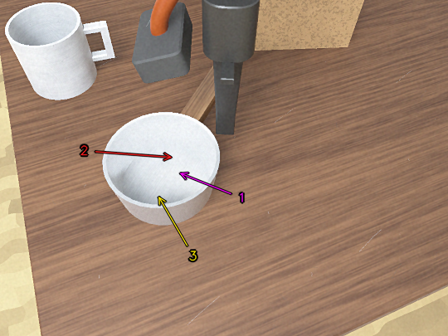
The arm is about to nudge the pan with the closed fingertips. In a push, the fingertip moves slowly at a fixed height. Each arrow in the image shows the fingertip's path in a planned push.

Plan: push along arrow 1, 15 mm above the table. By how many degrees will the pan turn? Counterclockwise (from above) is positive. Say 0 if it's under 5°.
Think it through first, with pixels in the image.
The push goes from [231, 193] to [180, 173].
In the image, it goes mostly left.
The center of mass is at [168, 166].
The push's line passes through the center of mass.
Pushing left, through the center of mass, slides it with almost no turn.
Answer: 0
